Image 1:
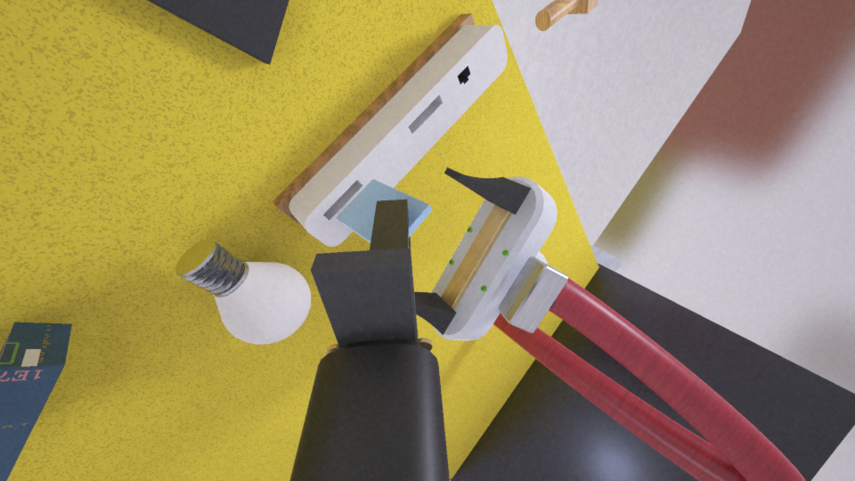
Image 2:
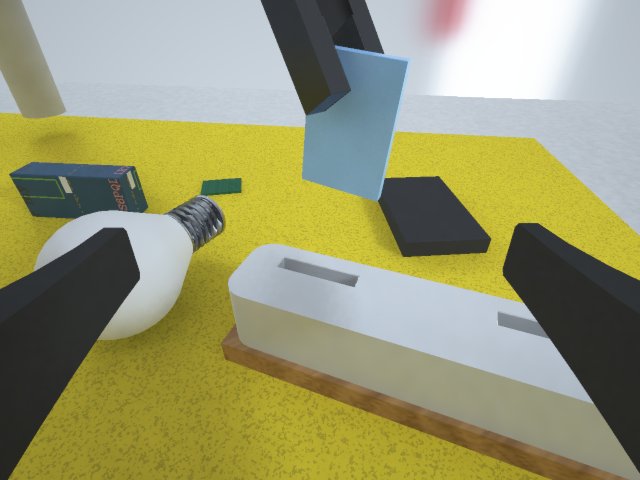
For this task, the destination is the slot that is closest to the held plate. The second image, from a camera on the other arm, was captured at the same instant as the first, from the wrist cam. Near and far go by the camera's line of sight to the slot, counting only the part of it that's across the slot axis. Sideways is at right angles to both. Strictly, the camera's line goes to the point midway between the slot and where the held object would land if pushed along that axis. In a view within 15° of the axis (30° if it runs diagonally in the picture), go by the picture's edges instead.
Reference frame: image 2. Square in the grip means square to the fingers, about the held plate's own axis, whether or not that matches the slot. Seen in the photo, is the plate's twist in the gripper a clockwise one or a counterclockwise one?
It's a counterclockwise twist.
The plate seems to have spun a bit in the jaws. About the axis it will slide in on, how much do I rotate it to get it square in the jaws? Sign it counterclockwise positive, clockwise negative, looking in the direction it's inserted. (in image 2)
-25.5°
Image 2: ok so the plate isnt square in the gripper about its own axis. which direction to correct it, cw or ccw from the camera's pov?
cw
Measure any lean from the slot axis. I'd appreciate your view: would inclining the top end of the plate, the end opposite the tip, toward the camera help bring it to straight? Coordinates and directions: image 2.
No
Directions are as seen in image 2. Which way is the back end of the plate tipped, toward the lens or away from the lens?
Toward the lens
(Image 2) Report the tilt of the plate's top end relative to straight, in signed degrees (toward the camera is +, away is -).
+2.1°
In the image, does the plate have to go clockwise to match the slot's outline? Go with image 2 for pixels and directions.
No.
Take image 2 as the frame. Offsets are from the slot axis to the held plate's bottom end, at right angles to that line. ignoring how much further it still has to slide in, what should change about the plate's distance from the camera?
make it closer
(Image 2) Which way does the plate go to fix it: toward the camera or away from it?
Toward the camera, 12.9 mm.
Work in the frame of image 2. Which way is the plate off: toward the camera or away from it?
Away from the camera, 12.9 mm.
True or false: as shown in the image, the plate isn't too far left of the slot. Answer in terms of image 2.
True
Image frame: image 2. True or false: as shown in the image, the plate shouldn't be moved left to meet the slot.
False
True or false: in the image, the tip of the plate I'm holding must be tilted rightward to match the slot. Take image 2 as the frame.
True
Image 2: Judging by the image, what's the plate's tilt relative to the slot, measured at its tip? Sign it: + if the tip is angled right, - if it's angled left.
-4.9°
